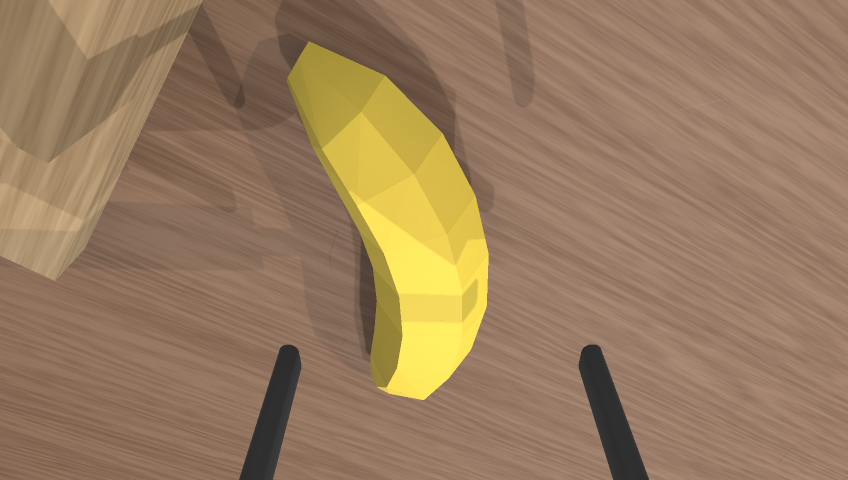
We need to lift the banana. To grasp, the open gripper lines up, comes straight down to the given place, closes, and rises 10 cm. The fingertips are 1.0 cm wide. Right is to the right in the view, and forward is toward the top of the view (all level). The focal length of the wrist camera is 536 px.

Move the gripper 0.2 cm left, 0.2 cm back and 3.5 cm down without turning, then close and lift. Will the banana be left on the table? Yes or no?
No

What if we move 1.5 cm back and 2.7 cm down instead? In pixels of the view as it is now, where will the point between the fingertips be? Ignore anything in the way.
(437, 324)

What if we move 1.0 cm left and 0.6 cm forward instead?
(399, 338)
